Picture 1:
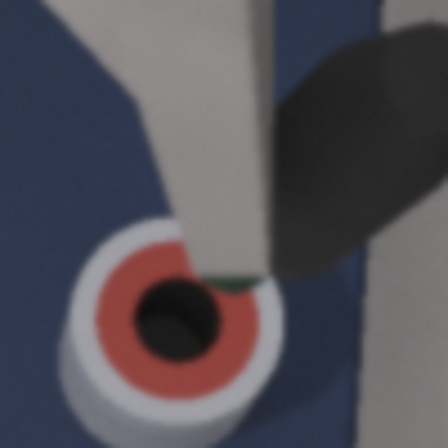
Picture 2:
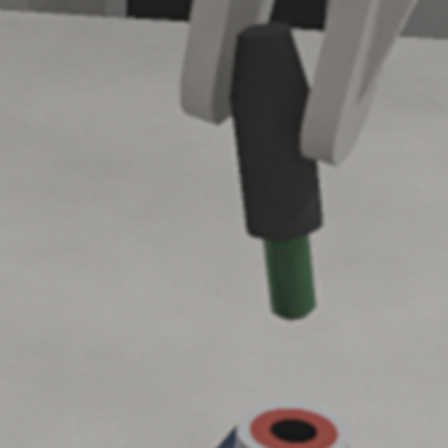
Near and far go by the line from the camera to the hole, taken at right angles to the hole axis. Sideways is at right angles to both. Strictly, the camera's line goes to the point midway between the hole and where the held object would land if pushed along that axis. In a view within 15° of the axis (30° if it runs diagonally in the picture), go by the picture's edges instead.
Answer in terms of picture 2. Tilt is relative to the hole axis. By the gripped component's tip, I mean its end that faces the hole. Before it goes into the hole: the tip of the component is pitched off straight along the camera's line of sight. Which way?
Toward the lens

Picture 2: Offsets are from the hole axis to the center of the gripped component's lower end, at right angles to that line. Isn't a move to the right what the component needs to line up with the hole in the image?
Yes

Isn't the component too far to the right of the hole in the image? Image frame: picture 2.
No

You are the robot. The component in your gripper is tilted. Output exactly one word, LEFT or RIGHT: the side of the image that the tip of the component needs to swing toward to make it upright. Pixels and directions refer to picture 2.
LEFT

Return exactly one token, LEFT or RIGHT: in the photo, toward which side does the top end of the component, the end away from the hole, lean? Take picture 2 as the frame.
LEFT

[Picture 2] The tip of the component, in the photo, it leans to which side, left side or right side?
right
